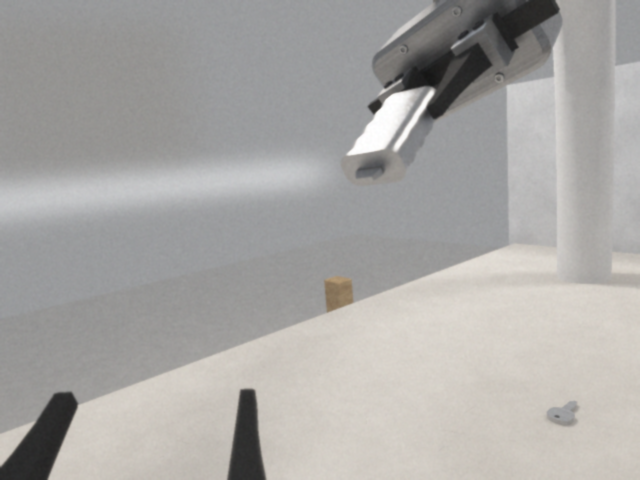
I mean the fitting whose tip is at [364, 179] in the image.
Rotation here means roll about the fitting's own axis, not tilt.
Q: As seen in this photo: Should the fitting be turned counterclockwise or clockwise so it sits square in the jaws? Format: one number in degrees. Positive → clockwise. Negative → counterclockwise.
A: -17
